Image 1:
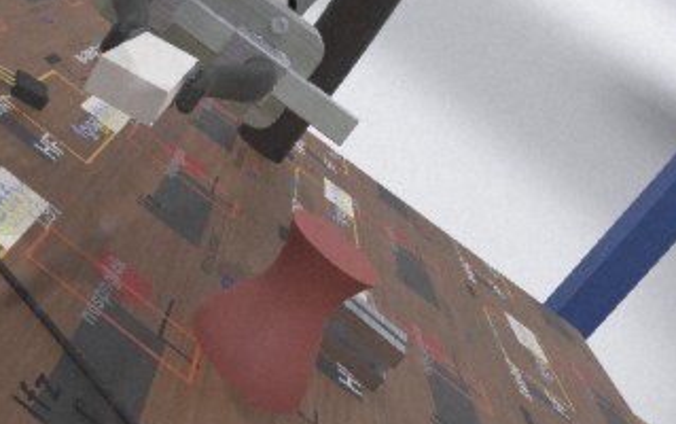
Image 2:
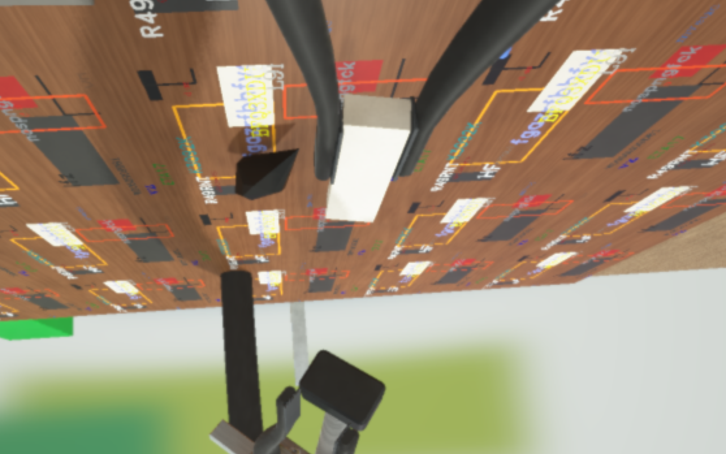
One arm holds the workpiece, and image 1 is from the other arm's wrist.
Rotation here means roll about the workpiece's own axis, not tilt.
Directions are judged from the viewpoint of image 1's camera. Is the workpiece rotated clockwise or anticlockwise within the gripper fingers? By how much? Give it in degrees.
8 degrees anticlockwise
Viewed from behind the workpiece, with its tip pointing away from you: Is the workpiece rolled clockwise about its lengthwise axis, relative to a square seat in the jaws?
yes
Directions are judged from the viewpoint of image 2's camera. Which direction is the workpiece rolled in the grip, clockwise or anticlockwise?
clockwise
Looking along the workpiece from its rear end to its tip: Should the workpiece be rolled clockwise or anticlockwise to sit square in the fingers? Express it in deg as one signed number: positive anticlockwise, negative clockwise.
8
